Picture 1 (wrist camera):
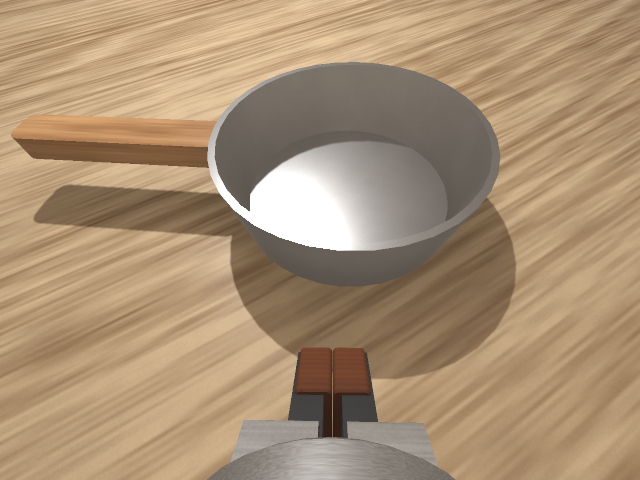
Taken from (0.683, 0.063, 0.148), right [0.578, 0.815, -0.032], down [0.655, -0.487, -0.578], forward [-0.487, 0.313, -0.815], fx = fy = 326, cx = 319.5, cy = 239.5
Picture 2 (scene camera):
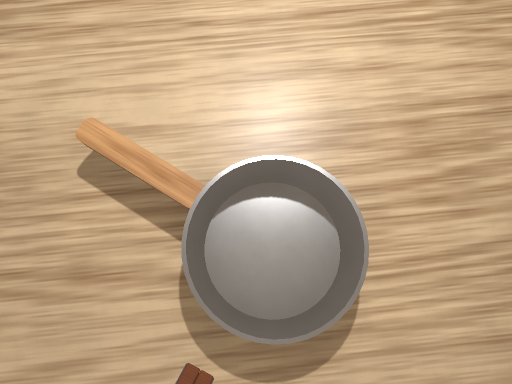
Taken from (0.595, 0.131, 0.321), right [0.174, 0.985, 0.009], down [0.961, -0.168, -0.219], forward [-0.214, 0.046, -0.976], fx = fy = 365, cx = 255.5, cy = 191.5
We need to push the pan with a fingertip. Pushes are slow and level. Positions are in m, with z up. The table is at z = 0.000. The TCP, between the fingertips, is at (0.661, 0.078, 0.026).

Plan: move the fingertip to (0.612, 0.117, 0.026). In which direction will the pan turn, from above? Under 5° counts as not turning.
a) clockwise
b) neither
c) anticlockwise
b

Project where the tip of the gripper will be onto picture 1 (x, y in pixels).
(336, 234)

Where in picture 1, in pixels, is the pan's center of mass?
(333, 175)

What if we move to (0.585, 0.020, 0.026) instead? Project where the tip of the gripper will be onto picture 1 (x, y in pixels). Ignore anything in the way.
(108, 306)

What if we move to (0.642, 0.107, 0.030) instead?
(362, 290)

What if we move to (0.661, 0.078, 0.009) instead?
(332, 389)
